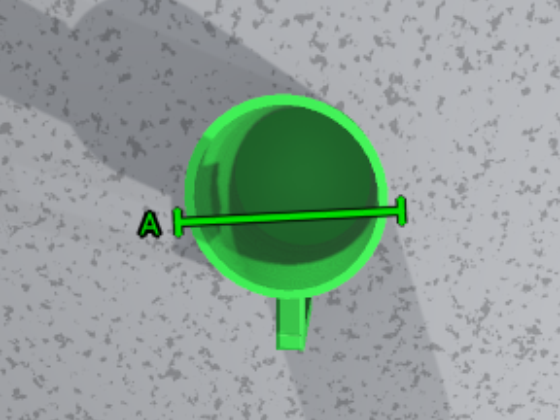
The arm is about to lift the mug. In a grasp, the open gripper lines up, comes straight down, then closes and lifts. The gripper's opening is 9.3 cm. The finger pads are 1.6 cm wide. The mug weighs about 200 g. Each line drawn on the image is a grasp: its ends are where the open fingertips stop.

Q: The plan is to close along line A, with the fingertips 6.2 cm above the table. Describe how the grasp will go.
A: It's held firmly, and lifts cleanly.
